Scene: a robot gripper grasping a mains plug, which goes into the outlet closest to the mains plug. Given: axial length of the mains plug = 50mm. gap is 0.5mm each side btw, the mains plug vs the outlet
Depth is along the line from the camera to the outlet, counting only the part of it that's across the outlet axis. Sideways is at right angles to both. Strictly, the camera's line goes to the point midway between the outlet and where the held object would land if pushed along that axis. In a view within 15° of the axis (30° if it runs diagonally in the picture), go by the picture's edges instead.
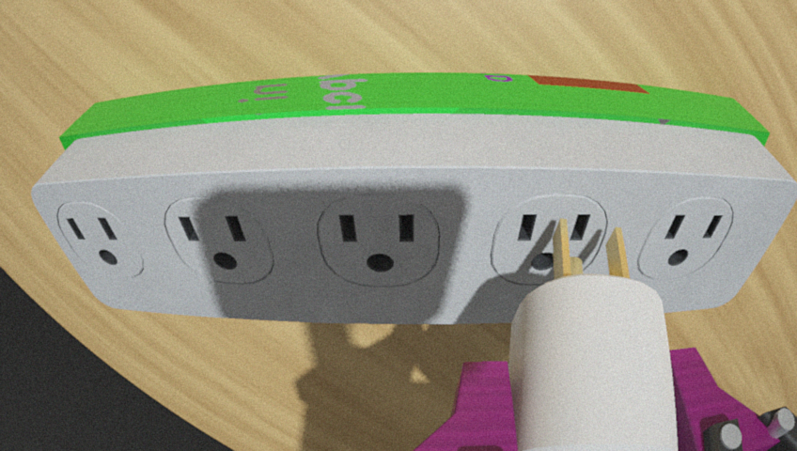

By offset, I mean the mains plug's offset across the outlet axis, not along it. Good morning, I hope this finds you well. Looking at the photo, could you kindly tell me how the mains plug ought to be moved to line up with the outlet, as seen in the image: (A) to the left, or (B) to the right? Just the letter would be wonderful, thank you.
A
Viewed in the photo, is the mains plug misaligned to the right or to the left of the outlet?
Right
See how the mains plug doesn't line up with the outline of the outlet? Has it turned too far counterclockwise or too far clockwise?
clockwise
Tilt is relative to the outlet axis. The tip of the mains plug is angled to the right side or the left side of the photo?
It is angled to the right side.
